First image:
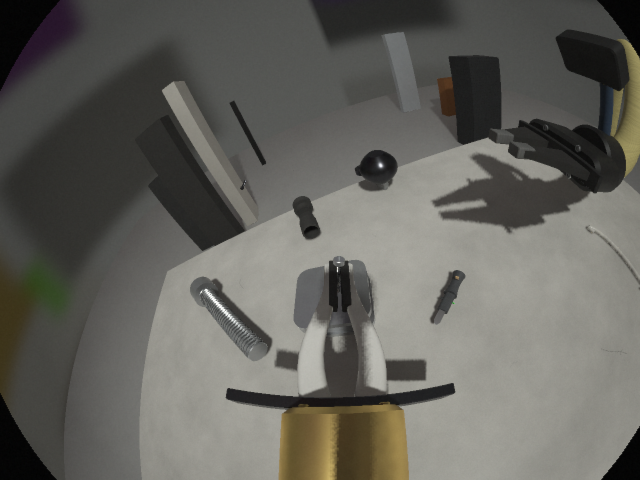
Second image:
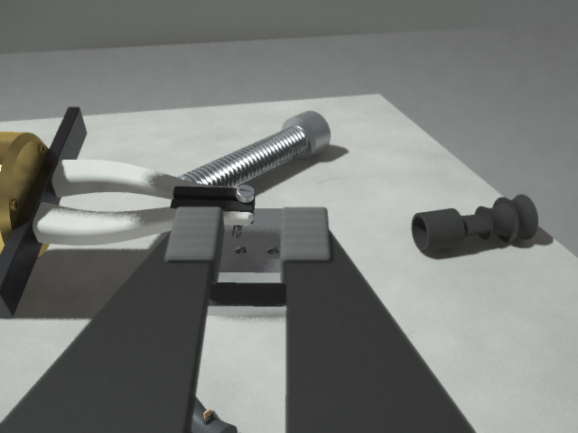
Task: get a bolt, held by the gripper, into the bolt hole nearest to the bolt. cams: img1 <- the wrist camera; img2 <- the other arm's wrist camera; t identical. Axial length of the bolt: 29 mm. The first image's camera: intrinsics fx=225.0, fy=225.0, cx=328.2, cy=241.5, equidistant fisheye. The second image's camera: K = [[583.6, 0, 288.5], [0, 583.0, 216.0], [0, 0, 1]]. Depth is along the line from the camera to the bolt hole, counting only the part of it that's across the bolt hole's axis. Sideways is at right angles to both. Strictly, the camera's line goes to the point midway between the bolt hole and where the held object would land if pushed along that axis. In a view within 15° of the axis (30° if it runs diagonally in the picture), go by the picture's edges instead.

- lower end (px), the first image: [337, 290]
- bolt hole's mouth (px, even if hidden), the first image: [344, 291]
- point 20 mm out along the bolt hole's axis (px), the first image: [337, 276]
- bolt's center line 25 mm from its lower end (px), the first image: [338, 264]
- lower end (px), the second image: [236, 234]
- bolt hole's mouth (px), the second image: [240, 250]
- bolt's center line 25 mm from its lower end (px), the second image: [244, 197]
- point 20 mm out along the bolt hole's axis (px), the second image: [238, 211]
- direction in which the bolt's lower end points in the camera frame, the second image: [-0.21, 0.66, 0.72]
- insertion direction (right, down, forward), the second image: [0.01, 0.88, 0.48]
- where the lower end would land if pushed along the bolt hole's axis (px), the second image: [236, 245]
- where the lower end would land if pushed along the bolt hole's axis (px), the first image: [340, 294]

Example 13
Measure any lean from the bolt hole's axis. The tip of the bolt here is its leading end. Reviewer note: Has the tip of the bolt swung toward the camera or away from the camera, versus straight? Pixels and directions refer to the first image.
The tip has swung 5° toward the camera.

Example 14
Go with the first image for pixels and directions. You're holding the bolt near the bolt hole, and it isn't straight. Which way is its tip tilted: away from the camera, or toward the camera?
toward

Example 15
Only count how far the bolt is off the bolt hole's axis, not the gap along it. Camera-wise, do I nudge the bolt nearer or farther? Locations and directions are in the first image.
farther

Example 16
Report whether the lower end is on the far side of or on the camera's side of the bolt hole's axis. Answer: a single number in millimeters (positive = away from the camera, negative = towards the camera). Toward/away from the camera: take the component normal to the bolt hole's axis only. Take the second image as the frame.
3.9

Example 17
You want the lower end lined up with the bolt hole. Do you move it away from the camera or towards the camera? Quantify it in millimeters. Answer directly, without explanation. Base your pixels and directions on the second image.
towards, 3.9 mm
